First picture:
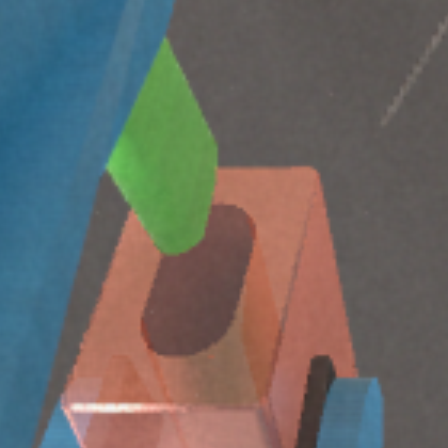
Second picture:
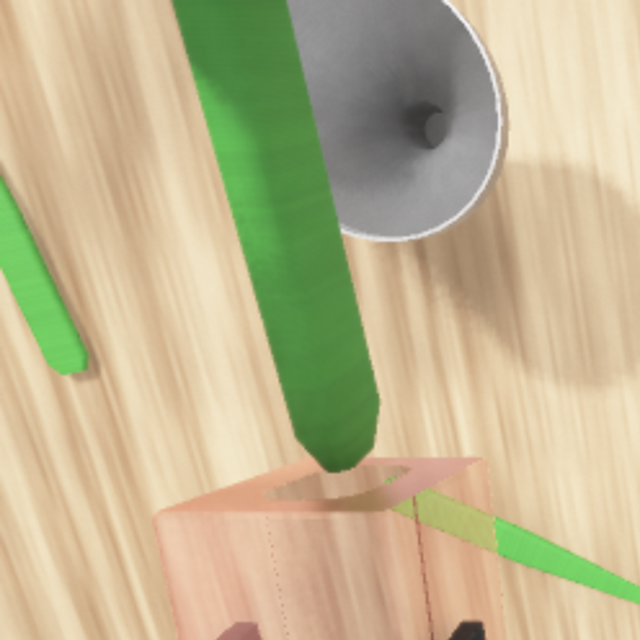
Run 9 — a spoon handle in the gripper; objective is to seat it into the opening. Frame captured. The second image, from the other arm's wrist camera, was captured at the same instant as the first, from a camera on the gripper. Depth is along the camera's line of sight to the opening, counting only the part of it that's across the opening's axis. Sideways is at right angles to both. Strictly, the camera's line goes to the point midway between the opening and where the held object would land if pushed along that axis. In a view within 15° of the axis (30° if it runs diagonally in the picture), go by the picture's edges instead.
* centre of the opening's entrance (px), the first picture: (200, 276)
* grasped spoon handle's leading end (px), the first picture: (196, 210)
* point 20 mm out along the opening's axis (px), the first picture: (160, 143)
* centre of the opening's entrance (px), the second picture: (341, 481)
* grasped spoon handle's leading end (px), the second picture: (349, 458)
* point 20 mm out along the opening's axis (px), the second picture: (304, 242)
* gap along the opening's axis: 1 mm
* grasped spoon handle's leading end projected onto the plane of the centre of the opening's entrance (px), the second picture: (351, 467)
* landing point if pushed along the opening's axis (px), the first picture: (198, 216)
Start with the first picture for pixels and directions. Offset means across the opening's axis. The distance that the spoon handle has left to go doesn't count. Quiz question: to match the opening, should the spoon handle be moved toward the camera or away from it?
Toward it
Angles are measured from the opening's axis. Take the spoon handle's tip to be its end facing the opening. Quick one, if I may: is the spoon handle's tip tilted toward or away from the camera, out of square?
Away
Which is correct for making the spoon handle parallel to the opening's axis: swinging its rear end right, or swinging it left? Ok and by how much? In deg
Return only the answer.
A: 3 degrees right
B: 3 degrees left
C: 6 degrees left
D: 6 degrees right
D
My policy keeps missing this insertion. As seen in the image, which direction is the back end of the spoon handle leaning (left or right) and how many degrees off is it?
Left, 6 degrees
